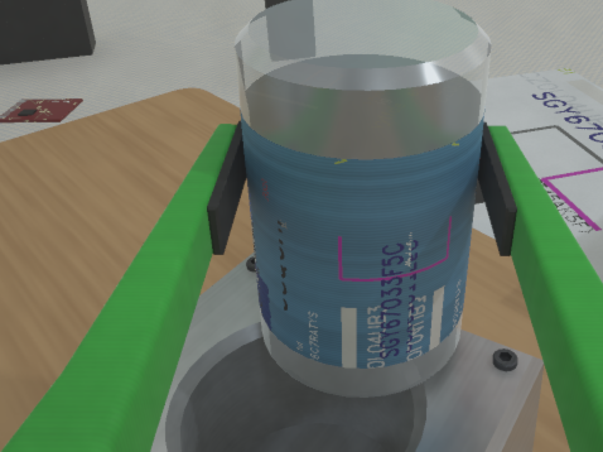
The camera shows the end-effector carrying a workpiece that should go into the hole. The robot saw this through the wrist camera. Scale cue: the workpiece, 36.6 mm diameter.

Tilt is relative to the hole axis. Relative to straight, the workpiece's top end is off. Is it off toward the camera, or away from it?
toward
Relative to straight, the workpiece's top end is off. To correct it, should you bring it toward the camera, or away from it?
away
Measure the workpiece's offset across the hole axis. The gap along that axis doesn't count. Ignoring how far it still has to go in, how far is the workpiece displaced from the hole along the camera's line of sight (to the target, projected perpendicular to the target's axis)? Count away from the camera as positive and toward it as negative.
+16 mm
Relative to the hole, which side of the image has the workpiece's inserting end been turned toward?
Left
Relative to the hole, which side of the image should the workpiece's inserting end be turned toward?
Right
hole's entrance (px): (297, 401)
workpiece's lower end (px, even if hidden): (361, 323)
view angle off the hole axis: 42°
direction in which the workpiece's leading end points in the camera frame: [-0.01, 0.87, 0.49]
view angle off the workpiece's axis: 45°
